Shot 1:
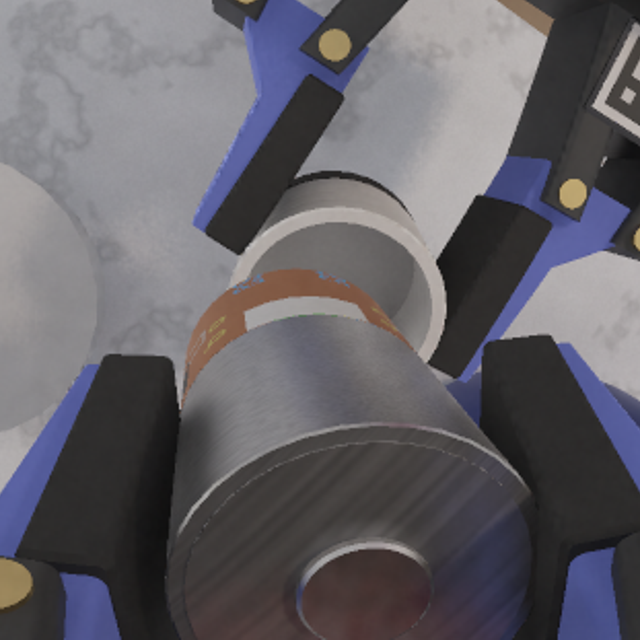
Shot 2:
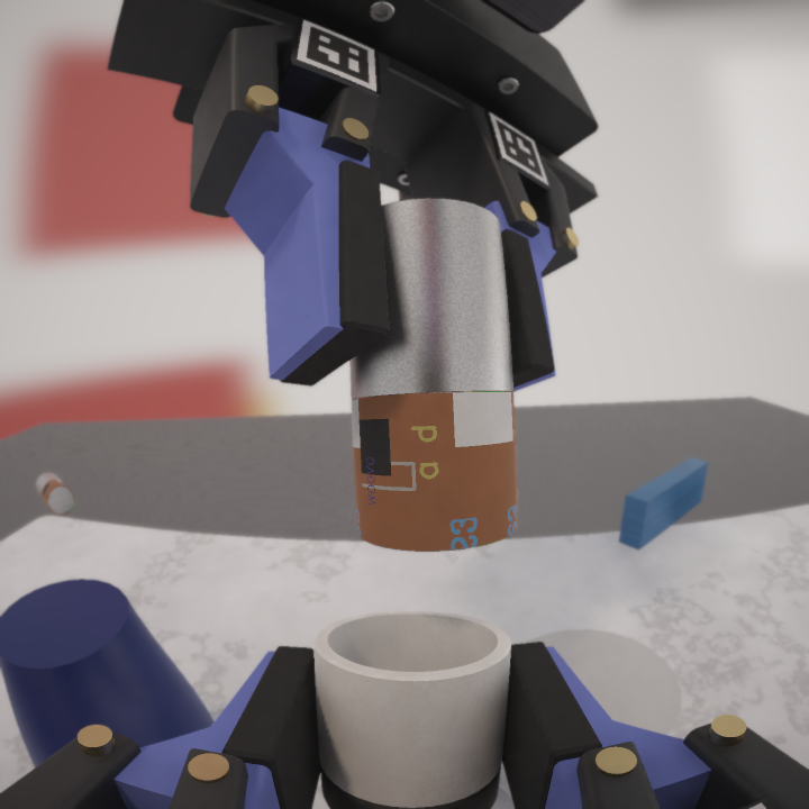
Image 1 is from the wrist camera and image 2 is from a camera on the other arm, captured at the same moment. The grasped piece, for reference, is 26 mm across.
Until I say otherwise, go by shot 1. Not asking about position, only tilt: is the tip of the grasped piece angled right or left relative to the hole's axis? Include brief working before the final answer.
Tip at (293, 368)
50 mm back along its center line: (363, 589)
If it were straight, that would be at (277, 633)
The difference has a component of 86.2 px right
At about 15.12 px/mm, that's 86.2 / 15.12 = 5.7 mm
Its rear end leans asin(5.7 / 50) = 7° that way, so its tip points left
=> Left
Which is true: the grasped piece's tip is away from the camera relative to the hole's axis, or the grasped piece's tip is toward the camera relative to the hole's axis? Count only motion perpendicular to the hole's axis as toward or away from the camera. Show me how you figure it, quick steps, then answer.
Shot 1: tip at (293, 368), hole at (336, 312)
Shot 2: tip at (437, 529), hole at (412, 638)
Let g be the gap along the axis, d the offset away from shot 1's camera, and s the offset to the right in shot 1
s ≈ -5.7 mm
In shot 1 it looks 6.7 mm out along the axis: 0.33 g + 0.94 d + 0.06 s = 6.7
In shot 2 it looks 17.7 mm out along the axis: 0.94 g + 0.29 d - 0.2 s = 17.7
Solving: g = 17.2 mm, d = 1.5 mm
=> Away
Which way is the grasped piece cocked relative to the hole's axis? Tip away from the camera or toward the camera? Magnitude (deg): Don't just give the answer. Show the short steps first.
Tip at (293, 368)
50 mm back along its center line: (363, 589)
If it were straight, that would be at (277, 633)
The difference has a component of 39.2 px toward the camera
At about 10.29 px/mm, that's 39.2 / 10.29 = 3.8 mm
Its rear end leans asin(3.8 / 50) = 4° that way, so its tip points away from the camera
=> 4 degrees away
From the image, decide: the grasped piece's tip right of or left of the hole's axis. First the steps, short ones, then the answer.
Tip at (293, 368), hole at (336, 312)
Gap along the axis ≈ 17.2 mm
Pushed straight in, it lands at (296, 321)
Its miss has a component of 40.6 px left
Scale that way ≈ 7.18 px/mm
Offset = 40.6 / 7.18 = 5.7 mm
=> Left
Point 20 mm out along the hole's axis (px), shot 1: (341, 366)
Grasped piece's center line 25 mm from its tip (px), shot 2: (431, 376)
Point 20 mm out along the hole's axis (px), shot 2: (414, 515)
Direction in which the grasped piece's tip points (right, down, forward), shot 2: [0.04, 1.00, -0.02]
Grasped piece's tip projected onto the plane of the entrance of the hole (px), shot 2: (436, 629)
